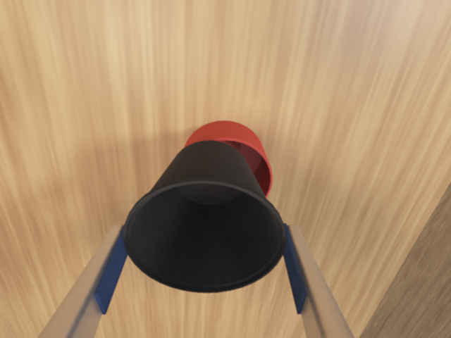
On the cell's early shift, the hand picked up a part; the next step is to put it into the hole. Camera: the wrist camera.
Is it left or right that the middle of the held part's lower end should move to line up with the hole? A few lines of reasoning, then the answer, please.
Leading end at (210, 175), hole at (225, 182)
Gap along the axis ≈ 1.8 mm
Pushed straight in, it lands at (210, 173)
Its miss has a component of 14.8 px left
Scale that way ≈ 1.81 px/mm
Offset = 14.8 / 1.81 = 8.2 mm
Answer: right
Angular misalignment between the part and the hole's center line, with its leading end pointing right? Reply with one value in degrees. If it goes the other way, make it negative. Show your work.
Leading end at (210, 175)
30 mm back along its center line: (207, 213)
If it were straight, that would be at (208, 209)
The difference has a component of 1.6 px left
At about 2.26 px/mm, that's 1.6 / 2.26 = 0.7 mm
Its rear end leans asin(0.7 / 30) = 1° that way, so its leading end points right
Answer: 1
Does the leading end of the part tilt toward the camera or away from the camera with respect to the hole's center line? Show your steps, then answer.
If it were straight, the part would be seen about 30° from end-on
It's seen about 34° from end-on
Its rear end leans 34 - 30 = 4° away from the camera, so its leading end points toward the camera
Answer: toward
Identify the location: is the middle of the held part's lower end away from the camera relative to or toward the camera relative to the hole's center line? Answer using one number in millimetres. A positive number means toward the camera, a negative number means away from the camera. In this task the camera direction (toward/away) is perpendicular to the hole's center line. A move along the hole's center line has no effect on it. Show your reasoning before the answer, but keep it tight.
Leading end at (210, 175), hole at (225, 182)
Gap along the axis ≈ 1.8 mm
Pushed straight in, it lands at (210, 173)
Its miss has a component of 9.2 px toward the camera
Scale that way ≈ 1.55 px/mm
Offset = 9.2 / 1.55 = 5.9 mm
Answer: 5.9
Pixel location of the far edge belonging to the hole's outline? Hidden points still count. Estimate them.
(225, 218)
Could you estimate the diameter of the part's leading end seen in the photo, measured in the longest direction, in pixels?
78
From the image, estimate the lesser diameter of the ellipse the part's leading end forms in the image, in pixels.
65
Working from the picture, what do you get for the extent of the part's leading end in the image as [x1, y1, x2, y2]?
[170, 140, 248, 205]
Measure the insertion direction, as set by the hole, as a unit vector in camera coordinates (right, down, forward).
[-0.03, -0.48, 0.88]
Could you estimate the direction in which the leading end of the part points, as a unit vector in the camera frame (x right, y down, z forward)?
[-0.01, -0.54, 0.84]
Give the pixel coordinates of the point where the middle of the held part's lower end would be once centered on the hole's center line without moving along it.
(225, 184)
